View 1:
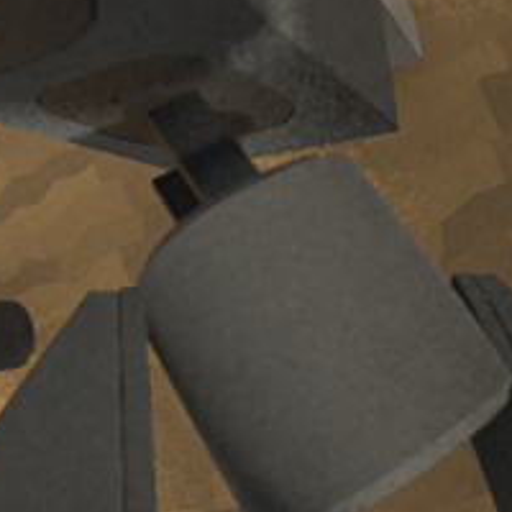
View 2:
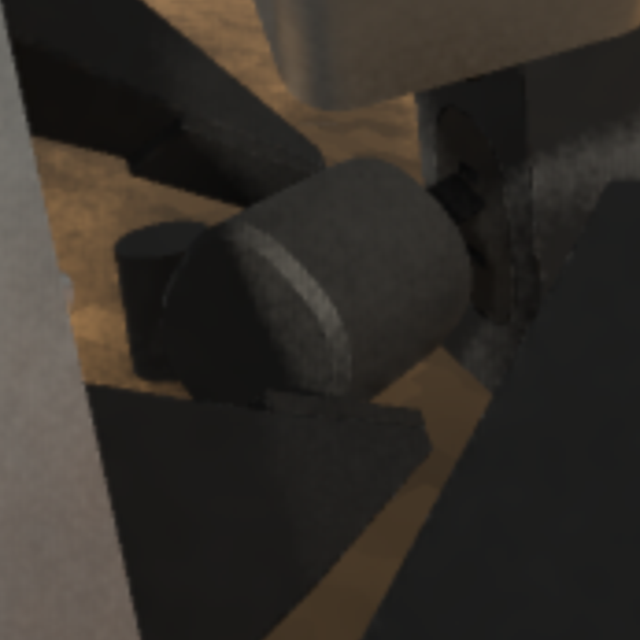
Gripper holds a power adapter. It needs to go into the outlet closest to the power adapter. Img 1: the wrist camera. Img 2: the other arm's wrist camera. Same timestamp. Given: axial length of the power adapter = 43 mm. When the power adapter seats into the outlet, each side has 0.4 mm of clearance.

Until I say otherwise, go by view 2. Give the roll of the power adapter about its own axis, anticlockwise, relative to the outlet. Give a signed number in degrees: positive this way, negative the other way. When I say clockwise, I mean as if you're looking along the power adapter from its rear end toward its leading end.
-40.6
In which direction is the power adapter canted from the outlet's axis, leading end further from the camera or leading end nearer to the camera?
Further
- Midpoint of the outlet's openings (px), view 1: [171, 109]
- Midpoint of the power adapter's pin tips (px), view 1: [172, 139]
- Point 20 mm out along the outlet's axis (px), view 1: [178, 281]
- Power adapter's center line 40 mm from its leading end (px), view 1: [372, 450]
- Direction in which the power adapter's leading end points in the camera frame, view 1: [-0.43, -0.75, 0.50]
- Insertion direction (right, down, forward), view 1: [-0.02, -0.99, 0.16]
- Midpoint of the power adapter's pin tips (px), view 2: [448, 218]
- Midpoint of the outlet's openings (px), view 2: [472, 214]
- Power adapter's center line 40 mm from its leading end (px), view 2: [261, 336]
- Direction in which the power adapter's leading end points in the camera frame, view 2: [0.54, -0.21, 0.82]
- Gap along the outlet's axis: 4 mm
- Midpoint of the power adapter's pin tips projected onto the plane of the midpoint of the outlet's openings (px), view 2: [472, 212]
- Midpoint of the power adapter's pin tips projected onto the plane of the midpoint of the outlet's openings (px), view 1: [170, 109]
